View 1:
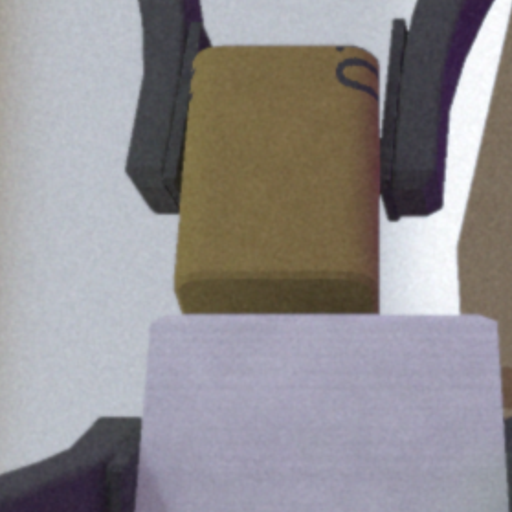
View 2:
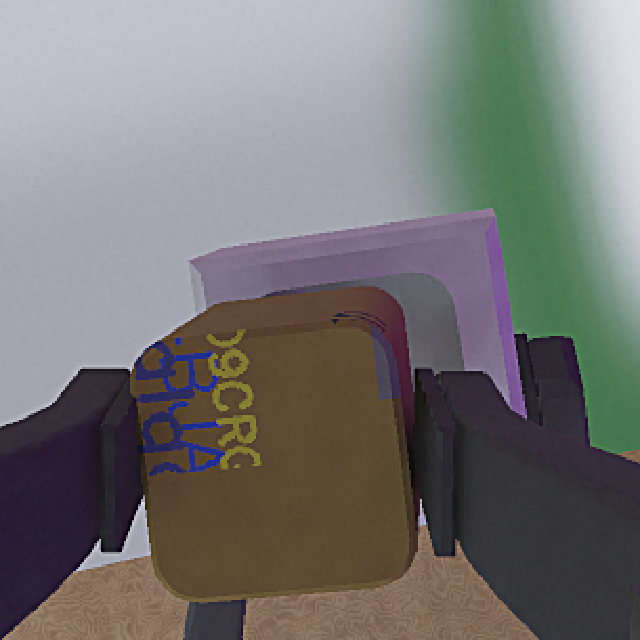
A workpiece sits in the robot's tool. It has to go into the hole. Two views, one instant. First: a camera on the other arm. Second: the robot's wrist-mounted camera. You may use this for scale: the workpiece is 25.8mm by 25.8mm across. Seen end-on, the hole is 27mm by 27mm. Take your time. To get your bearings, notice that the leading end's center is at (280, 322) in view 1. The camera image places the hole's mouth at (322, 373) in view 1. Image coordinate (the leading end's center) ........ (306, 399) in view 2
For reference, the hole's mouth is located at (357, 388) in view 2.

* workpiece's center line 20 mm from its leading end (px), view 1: (286, 193)
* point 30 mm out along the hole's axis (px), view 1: (324, 175)
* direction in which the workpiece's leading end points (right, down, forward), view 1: [-0.02, 0.89, -0.45]
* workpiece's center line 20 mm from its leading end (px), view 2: (289, 431)
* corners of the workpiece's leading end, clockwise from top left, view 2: (195, 310), (395, 288), (419, 489), (220, 509)
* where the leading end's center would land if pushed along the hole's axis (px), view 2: (313, 389)
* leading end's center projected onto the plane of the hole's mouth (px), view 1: (279, 375)
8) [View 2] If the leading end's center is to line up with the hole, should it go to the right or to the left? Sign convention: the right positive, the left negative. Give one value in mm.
5.6
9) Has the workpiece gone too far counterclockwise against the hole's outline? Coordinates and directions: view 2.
No
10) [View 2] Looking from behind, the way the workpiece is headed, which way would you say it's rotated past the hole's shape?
Clockwise.
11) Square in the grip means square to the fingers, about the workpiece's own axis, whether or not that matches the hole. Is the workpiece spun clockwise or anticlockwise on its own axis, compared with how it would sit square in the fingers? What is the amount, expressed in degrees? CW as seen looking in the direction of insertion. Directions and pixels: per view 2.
7.4 degrees anticlockwise
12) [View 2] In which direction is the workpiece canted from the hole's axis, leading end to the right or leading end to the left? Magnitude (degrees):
0.9 degrees left
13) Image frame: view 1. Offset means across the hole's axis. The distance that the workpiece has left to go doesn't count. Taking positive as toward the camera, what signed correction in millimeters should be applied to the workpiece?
+0.8 mm
